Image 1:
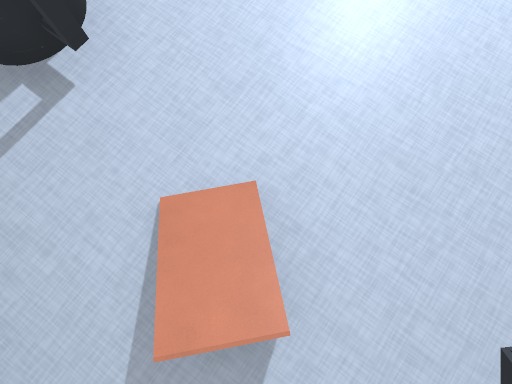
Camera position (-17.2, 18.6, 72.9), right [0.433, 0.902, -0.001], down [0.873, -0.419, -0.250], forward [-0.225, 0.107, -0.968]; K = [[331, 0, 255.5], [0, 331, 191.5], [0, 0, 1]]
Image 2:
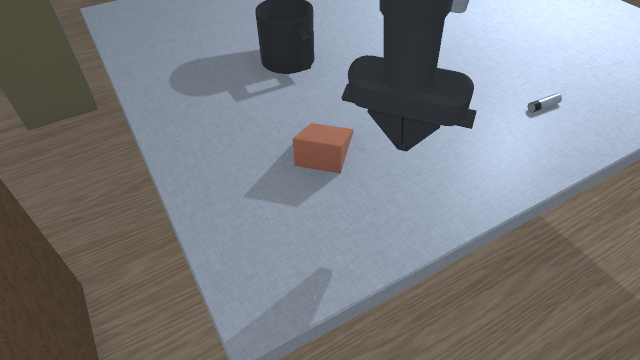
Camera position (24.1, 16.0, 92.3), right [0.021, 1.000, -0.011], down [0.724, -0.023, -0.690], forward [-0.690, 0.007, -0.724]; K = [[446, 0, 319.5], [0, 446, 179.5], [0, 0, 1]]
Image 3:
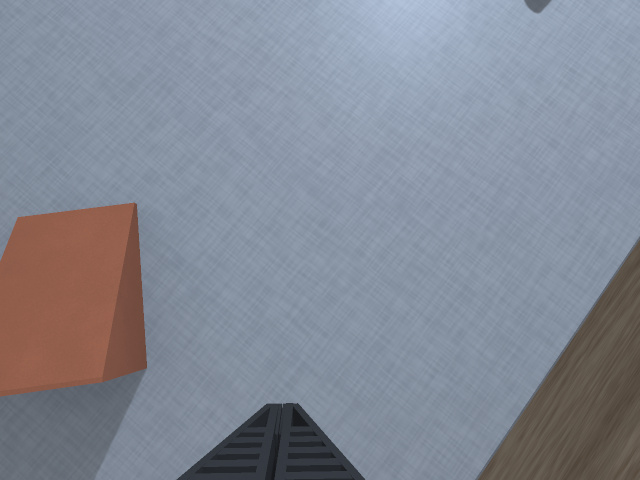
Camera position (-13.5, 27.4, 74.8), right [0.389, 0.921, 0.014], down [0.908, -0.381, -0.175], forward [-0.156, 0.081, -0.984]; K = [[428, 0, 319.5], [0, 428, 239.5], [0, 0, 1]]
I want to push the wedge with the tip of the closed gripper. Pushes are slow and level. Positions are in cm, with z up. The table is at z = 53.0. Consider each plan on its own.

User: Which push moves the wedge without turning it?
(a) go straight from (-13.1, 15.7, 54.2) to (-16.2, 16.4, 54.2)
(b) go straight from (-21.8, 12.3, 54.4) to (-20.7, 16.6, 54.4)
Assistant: (a)
